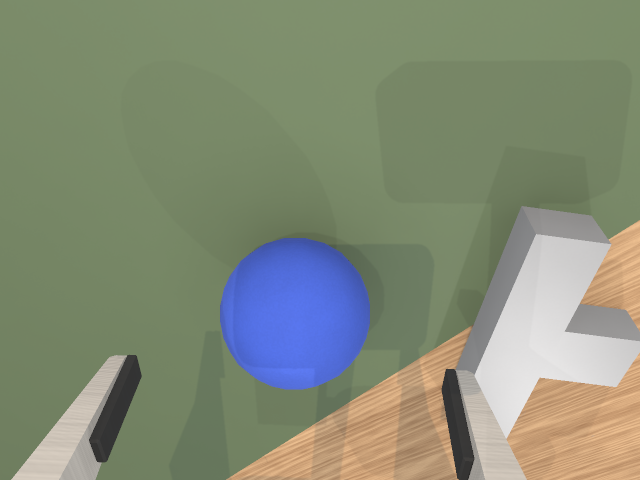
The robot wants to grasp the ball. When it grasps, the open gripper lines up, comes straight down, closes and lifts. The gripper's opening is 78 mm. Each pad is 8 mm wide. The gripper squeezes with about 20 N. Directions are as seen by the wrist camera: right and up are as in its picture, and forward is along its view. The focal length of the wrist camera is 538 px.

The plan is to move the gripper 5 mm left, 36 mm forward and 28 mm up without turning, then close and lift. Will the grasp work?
No.

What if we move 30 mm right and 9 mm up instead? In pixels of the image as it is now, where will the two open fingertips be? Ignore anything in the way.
(257, 330) and (562, 343)

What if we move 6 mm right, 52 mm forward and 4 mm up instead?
(204, 319) and (425, 329)

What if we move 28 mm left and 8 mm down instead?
(32, 394) and (334, 408)

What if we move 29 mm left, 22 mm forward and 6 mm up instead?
(66, 327) and (327, 338)

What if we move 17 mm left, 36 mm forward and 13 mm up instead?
(125, 299) and (366, 309)

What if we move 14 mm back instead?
(120, 378) and (456, 393)

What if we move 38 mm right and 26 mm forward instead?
(291, 344) and (547, 356)

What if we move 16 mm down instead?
(139, 426) and (443, 440)
